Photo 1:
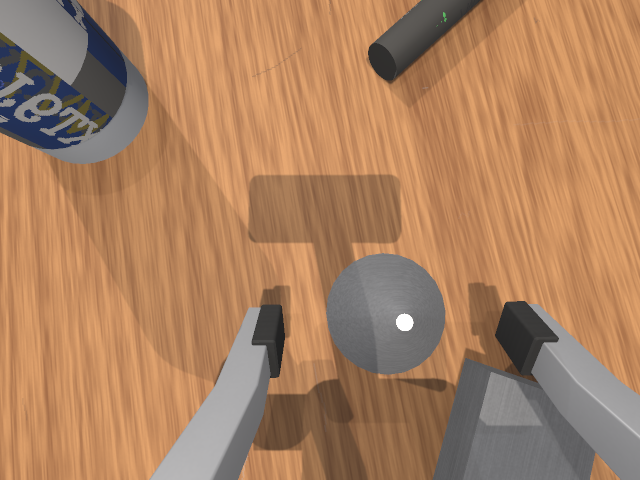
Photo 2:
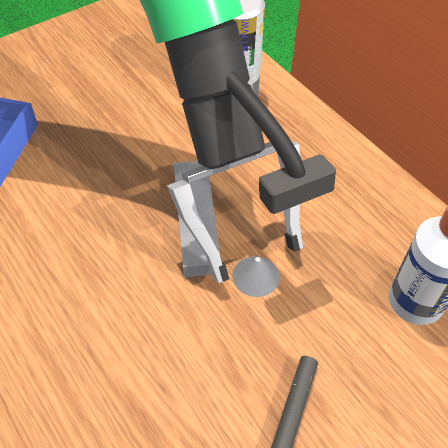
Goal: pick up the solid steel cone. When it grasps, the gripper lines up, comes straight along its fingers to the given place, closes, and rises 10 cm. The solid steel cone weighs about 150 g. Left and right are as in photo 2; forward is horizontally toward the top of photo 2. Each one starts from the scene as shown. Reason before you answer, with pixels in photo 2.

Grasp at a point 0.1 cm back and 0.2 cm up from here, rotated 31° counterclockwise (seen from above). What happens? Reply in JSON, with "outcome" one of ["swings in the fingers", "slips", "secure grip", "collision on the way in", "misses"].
Open fingertips: (240, 289) and (277, 237)
Their height above the table: 2.4 cm
Way in: clear.
The fingers overlap it by 0.7 cm from their tips.
They meet a corner or a slope.
That's too steep for friction to hold.
Answer: {"outcome": "slips"}

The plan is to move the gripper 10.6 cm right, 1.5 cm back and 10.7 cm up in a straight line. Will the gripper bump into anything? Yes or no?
Path of the gripper's tip: (259, 263) to (402, 206)
Height above the table: 2.2 cm to 12.9 cm
Nothing is in the way.
Answer: No
